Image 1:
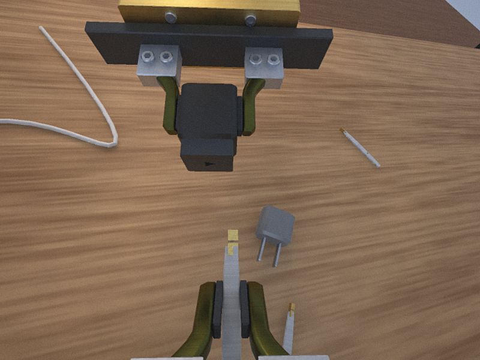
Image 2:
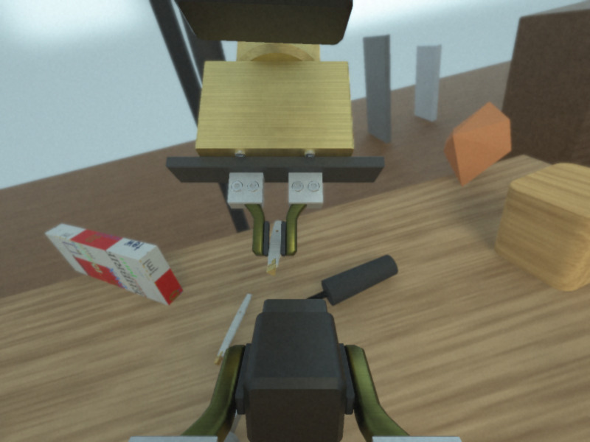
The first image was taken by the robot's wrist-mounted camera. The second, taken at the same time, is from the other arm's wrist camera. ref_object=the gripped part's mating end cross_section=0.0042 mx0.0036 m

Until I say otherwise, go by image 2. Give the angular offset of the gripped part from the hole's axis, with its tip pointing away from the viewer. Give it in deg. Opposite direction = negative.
-1
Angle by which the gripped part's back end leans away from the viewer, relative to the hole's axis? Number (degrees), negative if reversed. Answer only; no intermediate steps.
1
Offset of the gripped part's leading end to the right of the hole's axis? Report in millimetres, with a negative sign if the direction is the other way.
-9.8
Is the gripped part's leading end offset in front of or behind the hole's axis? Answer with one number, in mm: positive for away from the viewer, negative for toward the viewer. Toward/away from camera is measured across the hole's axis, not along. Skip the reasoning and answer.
-2.9
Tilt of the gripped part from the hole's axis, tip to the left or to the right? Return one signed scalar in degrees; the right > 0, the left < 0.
0
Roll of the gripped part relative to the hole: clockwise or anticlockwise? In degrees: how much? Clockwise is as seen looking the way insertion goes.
0°
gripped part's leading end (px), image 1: [231, 229]
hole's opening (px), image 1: [208, 164]
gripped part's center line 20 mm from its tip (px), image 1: [231, 289]
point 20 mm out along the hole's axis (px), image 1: [206, 212]
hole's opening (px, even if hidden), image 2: [294, 323]
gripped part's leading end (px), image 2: [271, 272]
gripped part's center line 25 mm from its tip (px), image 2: [275, 246]
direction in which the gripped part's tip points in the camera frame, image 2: [0.01, 0.34, -0.94]
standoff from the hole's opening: 26.8 mm
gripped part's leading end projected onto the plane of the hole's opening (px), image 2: [265, 314]
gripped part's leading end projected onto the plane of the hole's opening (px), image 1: [232, 161]
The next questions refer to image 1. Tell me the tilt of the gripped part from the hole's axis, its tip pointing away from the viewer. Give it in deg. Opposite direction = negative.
-1
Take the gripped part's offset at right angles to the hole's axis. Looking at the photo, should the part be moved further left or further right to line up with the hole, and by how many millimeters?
Further left, 9.4 mm
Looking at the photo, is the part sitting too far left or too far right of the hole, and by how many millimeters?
Too far right, 9.4 mm
